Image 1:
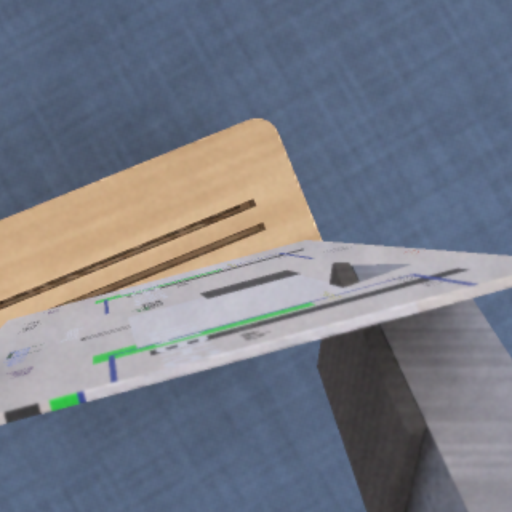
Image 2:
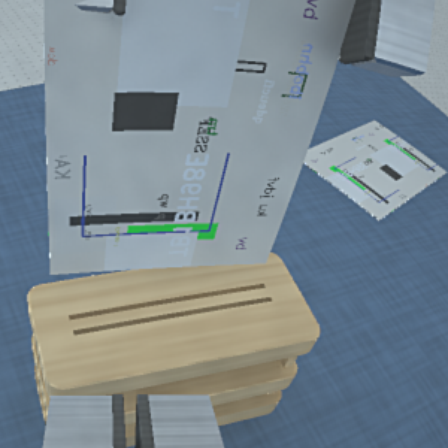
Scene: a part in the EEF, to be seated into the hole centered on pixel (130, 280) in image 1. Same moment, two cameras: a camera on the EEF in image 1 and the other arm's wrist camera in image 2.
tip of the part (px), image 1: [157, 282]
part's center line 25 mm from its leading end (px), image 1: [168, 293]
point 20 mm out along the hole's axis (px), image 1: [135, 287]
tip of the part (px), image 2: [162, 267]
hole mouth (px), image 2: [172, 300]
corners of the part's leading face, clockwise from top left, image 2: [56, 272], [259, 261], [260, 264], [56, 275]
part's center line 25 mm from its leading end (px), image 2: [177, 186]
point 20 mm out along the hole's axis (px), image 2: [184, 245]
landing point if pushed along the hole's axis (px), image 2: [156, 299]
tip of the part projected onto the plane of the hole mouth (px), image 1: [153, 278]
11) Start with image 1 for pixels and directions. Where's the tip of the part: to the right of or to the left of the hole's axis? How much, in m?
right, 0.004 m
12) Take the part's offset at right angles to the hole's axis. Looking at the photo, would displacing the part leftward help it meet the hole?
Yes
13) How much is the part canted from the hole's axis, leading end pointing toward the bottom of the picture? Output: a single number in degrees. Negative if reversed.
0
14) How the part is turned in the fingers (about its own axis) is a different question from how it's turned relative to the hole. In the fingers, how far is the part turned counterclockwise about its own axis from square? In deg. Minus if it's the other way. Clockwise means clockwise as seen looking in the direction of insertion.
15
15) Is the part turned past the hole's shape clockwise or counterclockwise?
clockwise
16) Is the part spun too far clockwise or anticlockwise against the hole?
clockwise
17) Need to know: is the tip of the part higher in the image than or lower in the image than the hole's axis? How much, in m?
0.000 m
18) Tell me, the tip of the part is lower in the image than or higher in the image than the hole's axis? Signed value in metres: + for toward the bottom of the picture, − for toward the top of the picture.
0.000
